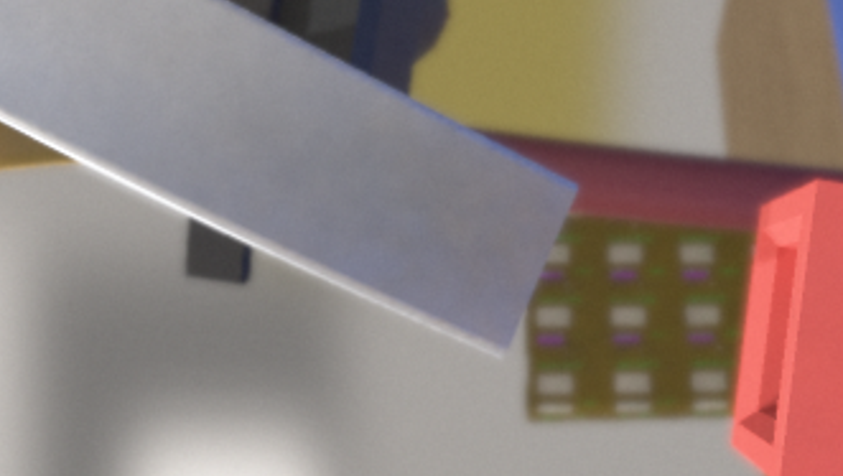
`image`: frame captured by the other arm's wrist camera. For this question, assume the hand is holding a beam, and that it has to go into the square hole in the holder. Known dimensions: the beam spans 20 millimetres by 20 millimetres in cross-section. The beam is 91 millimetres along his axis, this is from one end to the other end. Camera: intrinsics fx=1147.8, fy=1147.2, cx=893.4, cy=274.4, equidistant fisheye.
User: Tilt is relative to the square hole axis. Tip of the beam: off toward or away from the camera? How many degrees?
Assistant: Away, 20°
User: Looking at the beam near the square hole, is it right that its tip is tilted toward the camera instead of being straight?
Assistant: No
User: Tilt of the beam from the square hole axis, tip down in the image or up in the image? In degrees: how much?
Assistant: Down, 16°
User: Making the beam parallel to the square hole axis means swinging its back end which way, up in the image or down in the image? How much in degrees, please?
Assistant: Down, 16°
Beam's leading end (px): (515, 265)
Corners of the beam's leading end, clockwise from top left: (525, 184), (581, 183), (504, 360), (458, 337)
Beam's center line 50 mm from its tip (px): (109, 63)
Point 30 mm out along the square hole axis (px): (503, 292)
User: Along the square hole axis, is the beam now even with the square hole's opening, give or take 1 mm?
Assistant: No
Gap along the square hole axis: 29.1 mm
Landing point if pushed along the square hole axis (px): (768, 300)
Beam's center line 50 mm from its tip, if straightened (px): (103, 206)
